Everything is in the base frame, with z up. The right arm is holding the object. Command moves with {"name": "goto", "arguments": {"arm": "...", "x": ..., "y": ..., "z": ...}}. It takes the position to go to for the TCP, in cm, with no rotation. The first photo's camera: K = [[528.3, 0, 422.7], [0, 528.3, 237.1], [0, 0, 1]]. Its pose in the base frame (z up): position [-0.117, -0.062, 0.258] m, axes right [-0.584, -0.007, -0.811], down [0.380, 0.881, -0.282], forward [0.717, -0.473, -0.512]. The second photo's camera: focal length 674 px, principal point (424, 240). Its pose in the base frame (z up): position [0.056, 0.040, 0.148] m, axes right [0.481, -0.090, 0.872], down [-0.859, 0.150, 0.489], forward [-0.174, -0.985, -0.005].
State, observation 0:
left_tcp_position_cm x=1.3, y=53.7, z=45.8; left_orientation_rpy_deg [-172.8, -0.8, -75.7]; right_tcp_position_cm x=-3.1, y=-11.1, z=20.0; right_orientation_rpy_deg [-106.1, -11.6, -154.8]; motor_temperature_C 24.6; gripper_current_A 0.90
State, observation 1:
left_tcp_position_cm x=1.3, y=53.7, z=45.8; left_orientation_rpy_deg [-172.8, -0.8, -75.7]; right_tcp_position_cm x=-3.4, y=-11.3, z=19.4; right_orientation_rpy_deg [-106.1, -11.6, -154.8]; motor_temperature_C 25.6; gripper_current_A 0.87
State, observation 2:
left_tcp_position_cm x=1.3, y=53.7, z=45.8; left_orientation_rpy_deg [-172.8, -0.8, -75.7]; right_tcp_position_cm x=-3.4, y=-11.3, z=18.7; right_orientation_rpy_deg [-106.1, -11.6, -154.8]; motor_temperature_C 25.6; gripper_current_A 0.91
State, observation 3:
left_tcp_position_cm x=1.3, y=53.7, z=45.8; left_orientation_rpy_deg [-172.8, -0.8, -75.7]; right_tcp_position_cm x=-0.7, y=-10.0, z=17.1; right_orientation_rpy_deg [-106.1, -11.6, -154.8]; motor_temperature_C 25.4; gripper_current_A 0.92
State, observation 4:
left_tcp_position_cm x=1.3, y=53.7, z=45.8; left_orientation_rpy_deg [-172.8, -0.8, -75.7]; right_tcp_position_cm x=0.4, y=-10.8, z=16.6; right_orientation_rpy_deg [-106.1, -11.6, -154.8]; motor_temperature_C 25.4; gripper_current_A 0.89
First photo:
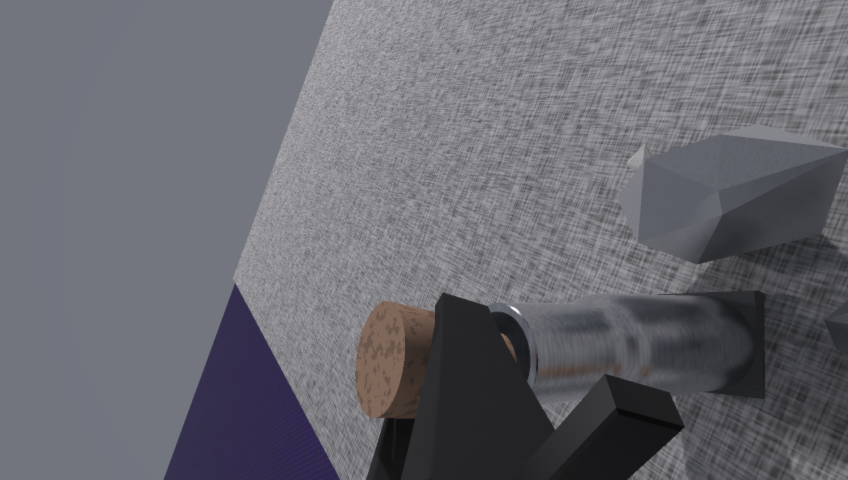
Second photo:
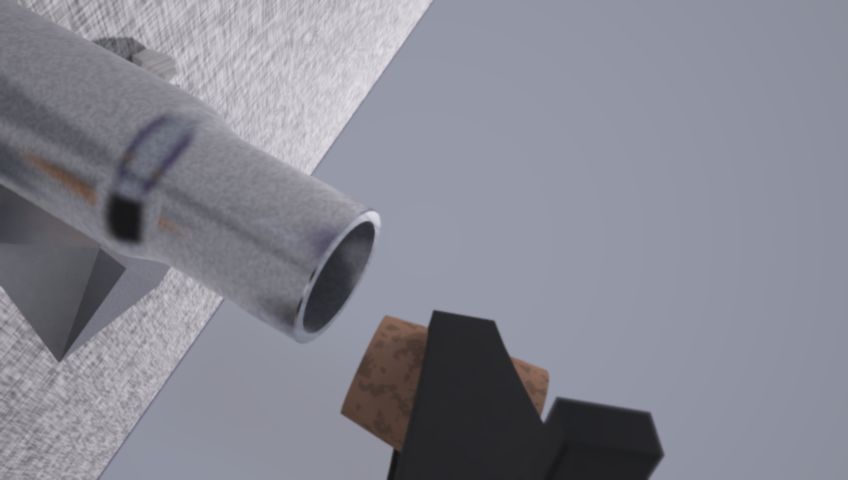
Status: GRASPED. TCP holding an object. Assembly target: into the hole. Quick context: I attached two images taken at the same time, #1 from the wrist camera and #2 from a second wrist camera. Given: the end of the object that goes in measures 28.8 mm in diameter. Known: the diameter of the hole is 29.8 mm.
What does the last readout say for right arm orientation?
[-106.1, -11.6, -154.8]
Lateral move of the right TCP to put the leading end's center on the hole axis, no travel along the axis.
{"name": "goto", "arguments": {"arm": "right", "x": 1.7, "y": -11.5, "z": 16.7}}
